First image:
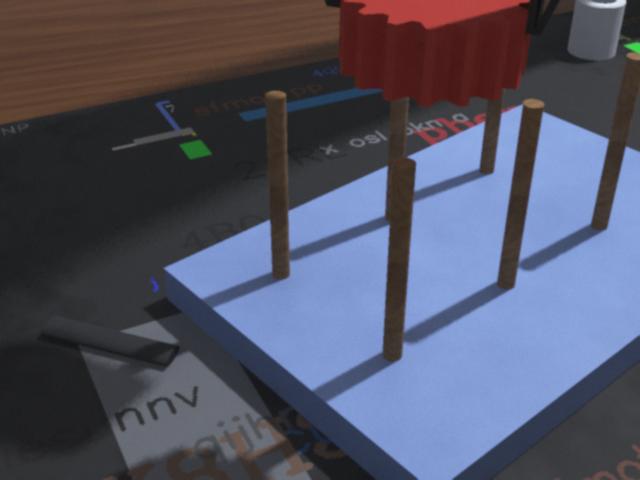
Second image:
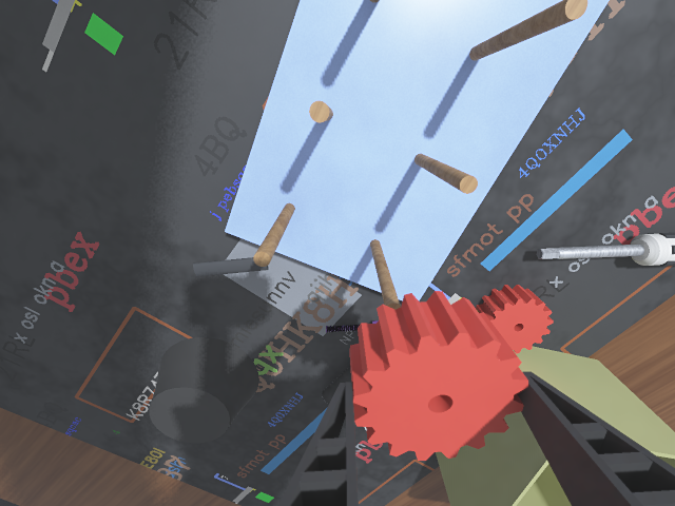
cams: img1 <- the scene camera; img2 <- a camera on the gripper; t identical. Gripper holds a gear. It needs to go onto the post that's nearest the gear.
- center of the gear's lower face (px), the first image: [430, 65]
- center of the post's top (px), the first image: [404, 163]
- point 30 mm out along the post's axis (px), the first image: [411, 50]
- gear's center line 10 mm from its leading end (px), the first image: [434, 25]
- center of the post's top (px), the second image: [393, 309]
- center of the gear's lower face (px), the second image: [421, 353]
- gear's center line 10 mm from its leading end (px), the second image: [431, 379]
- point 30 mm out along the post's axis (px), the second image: [410, 369]
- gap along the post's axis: 26 mm
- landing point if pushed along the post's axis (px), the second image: [404, 304]
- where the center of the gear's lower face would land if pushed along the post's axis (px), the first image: [422, 162]
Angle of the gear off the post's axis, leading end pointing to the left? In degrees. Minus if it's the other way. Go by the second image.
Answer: 1
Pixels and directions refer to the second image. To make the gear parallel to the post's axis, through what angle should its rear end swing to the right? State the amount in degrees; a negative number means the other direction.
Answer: -1
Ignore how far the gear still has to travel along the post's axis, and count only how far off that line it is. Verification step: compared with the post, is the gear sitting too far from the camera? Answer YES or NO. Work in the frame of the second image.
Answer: NO
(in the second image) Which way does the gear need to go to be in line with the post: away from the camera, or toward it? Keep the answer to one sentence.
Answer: It needs to go away from the camera.
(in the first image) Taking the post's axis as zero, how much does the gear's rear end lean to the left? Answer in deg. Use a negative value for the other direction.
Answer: -1
